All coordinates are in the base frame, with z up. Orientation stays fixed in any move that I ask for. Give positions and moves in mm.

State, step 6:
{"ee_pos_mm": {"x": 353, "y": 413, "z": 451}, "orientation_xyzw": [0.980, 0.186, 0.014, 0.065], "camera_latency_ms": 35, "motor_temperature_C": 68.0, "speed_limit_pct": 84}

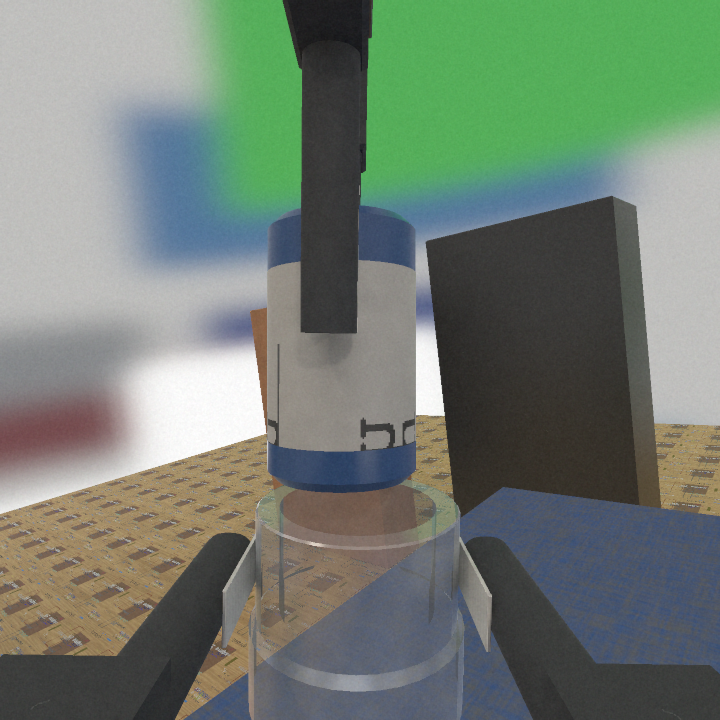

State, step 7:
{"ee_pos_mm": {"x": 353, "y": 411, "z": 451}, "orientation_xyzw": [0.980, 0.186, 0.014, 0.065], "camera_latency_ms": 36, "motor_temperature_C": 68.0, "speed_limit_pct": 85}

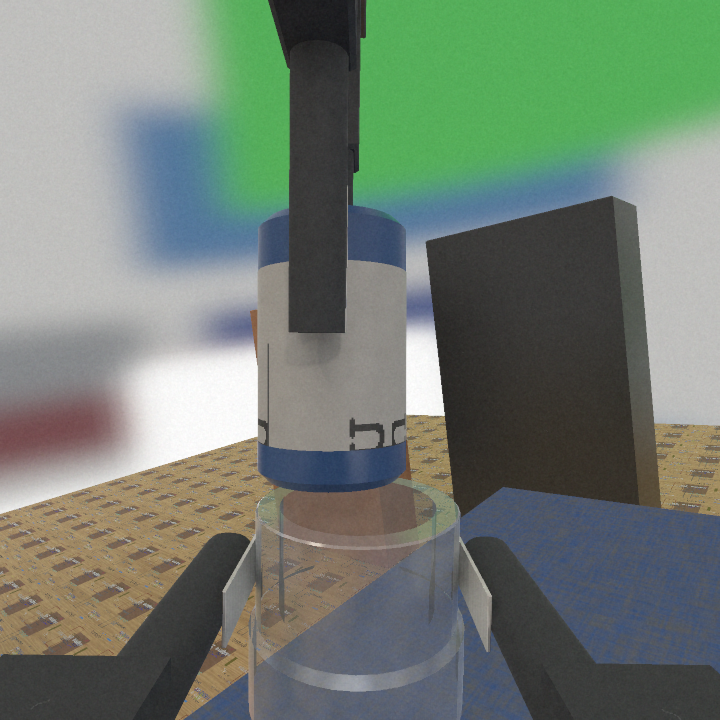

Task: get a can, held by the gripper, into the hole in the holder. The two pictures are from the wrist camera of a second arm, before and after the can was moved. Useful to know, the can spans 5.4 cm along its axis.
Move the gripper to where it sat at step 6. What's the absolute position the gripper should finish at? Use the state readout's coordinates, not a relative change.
{"x": 353, "y": 413, "z": 451}

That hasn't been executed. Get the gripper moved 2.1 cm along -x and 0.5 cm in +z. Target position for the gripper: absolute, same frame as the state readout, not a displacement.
{"x": 332, "y": 411, "z": 456}
